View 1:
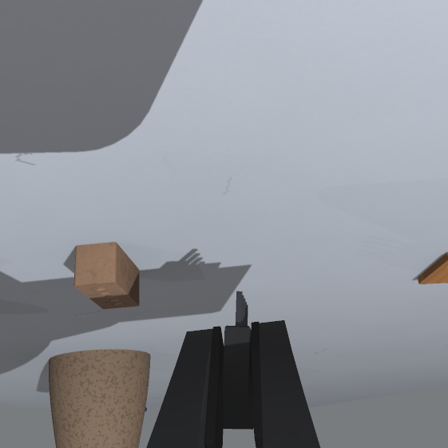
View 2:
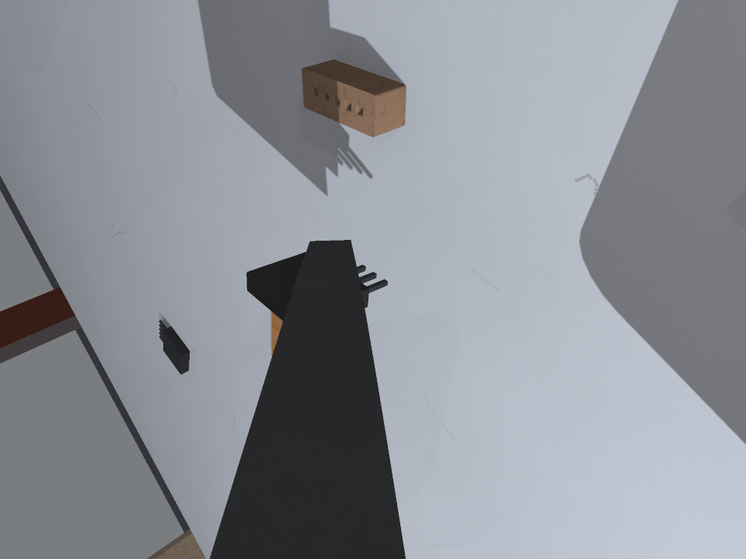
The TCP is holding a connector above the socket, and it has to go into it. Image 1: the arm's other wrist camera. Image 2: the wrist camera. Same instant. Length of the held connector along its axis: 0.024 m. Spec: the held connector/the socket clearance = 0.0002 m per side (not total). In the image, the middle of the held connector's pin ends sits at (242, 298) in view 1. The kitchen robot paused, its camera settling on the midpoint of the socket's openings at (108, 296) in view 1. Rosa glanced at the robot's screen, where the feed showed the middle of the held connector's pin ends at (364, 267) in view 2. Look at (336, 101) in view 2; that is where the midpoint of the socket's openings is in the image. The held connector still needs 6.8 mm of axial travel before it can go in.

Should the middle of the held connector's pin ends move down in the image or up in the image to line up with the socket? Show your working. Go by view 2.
Tip at (364, 267), socket at (336, 101)
Gap along the axis ≈ 6.8 mm
Pushed straight in, it lands at (387, 255)
Its miss has a component of 161.1 px down in the image
Scale that way ≈ 4.74 px/mm
Offset = 161.1 / 4.74 = 34.0 mm
Final answer: Up

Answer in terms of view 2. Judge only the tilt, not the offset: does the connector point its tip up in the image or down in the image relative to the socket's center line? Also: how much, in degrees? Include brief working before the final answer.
Tip at (364, 267)
20 mm back along its center line: (286, 297)
If it were straight, that would be at (289, 307)
The difference has a component of 10.5 px up in the image
At about 5.05 px/mm, that's 10.5 / 5.05 = 2.1 mm
Its rear end leans asin(2.1 / 20) = 6° that way, so its tip points down in the image
Final answer: Down, 6°

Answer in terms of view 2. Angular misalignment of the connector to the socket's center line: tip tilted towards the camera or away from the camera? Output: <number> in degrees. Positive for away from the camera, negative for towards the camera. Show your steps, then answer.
If it were straight, the connector would be seen about 56° from end-on
It's seen about 54° from end-on
Its rear end leans 56 - 54 = 2° towards the camera, so its tip points away from the camera
Final answer: 2

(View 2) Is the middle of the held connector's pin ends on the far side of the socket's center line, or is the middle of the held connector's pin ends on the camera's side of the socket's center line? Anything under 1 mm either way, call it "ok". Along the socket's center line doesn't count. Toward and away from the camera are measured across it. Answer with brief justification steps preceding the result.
View 2: tip at (364, 267), socket at (336, 101)
View 1: tip at (242, 298), socket at (108, 296)
Let g be the gap along the axis, d the offset away from view 2's camera, and s the offset downward in view 2
s ≈ 34.0 mm
In view 2 it looks 5.1 mm out along the axis: 0.8 g + 0.59 d - 0.09 s = 5.1
In view 1 it looks 25.4 mm across the axis (right is positive): 0.77 d + 0.64 s = 25.4
Solving: g = 6.7 mm, d = 4.7 mm
Final answer: Far side
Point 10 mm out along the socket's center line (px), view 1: (108, 342)
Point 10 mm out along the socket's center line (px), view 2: (298, 114)
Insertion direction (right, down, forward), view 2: [0.73, -0.40, 0.55]
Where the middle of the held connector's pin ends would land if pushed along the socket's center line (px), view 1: (240, 264)
